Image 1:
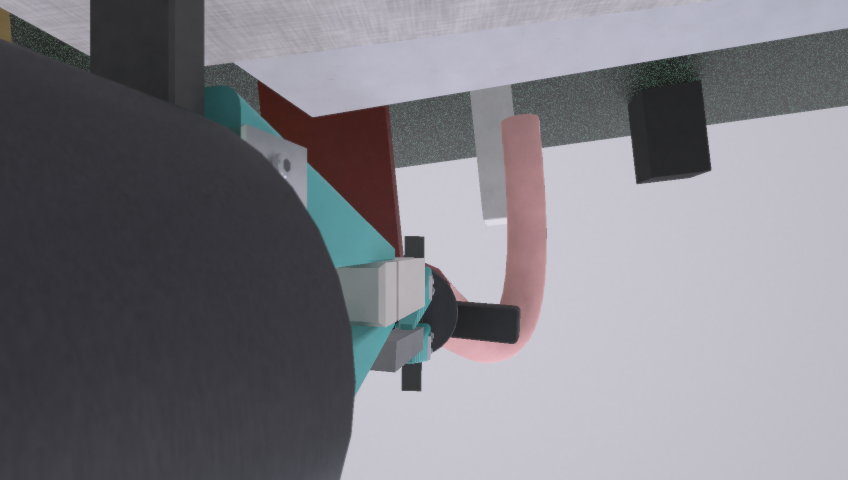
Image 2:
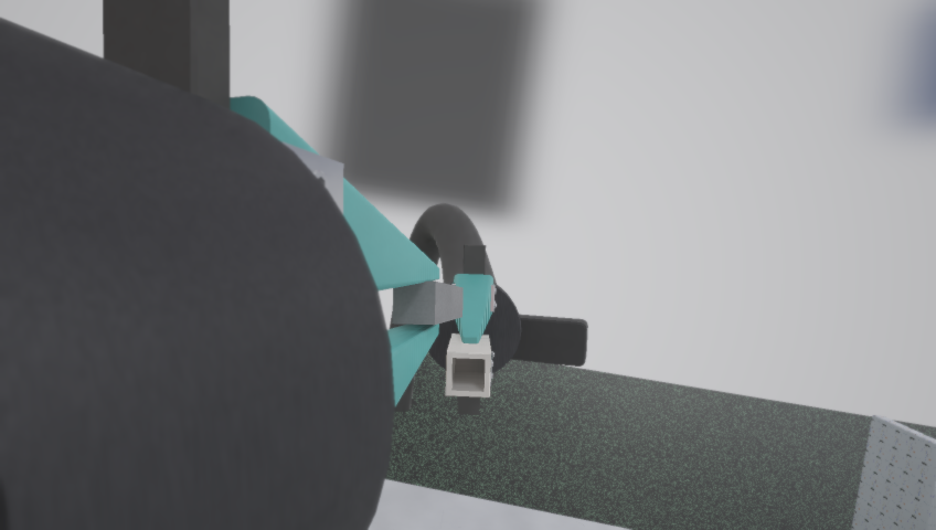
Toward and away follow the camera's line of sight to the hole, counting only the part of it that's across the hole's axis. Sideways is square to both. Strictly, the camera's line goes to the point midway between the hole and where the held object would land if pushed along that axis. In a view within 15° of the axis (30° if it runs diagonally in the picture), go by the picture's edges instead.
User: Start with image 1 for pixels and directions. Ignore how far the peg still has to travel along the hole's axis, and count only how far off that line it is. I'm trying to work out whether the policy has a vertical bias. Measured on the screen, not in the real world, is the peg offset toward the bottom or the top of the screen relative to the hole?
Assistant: Bottom
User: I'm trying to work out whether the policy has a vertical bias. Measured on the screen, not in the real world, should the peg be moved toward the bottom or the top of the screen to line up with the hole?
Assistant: Top
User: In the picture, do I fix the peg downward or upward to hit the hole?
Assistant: Fix it upward in the picture.
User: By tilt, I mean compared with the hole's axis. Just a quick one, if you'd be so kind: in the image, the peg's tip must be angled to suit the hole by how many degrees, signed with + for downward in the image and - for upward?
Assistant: +3°
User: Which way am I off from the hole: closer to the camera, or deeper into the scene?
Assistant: Deeper into the scene.
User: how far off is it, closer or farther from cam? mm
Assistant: farther, 23.1 mm
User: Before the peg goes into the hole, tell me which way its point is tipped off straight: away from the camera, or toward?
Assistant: Toward
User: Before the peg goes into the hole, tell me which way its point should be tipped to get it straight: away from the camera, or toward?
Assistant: Away
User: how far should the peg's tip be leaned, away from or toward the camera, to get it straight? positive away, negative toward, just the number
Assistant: +8°
